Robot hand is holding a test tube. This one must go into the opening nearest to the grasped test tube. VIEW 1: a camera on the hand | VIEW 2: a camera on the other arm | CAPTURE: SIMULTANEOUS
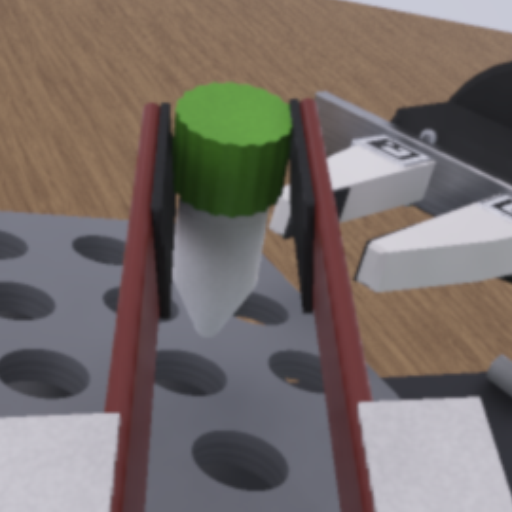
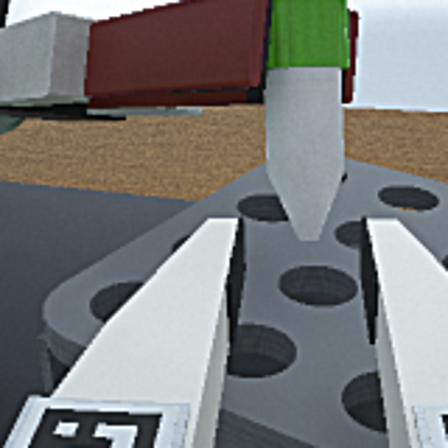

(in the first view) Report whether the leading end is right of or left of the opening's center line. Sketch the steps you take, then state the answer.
Leading end at [207, 330], opening at [184, 371]
Gap along the axis ≈ 10.7 mm
Pushed straight in, it lands at [194, 379]
Its miss has a component of 11.3 px right
Scale that way ≈ 5.06 px/mm
Offset = 11.3 / 5.06 = 2.2 mm
=> right

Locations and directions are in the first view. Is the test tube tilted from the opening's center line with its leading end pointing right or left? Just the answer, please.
right

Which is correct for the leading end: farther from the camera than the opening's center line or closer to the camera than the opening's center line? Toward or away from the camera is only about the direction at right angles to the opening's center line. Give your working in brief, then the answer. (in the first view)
The first view: leading end at [207, 330], opening at [184, 371]
The second view: leading end at [308, 239], opening at [318, 285]
Let g be the gap along the axis, d the offset away from the first view's camera, and s the offset to the right in the first view
s ≈ 2.2 mm
In the first view it looks 8.6 mm out along the axis: 0.88 g + 0.47 d = 8.6
In the second view it looks 9.3 mm out along the axis: 0.86 g - 0.4 d - 0.31 s = 9.3
Solving: g = 10.8 mm, d = -1.8 mm
=> closer

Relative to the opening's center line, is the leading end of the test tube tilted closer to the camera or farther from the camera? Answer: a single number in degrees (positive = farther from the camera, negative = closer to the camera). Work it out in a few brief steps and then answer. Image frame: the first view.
If it were straight, the test tube would be seen about 64° from end-on
It's seen about 46° from end-on
Its back end leans 64 - 46 = 18° closer to the camera, so its leading end points farther from the camera
=> +18
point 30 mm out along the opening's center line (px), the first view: [220, 233]
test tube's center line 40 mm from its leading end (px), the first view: [229, 160]
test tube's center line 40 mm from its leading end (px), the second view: [300, 48]
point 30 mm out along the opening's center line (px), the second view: [329, 155]
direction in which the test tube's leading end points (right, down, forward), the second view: [0.04, 0.99, 0.14]
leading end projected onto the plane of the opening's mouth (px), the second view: [305, 283]
